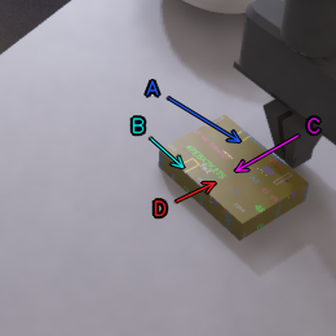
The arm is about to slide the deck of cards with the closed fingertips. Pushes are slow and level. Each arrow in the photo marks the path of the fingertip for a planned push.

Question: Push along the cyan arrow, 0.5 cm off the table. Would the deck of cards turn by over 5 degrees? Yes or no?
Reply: Yes
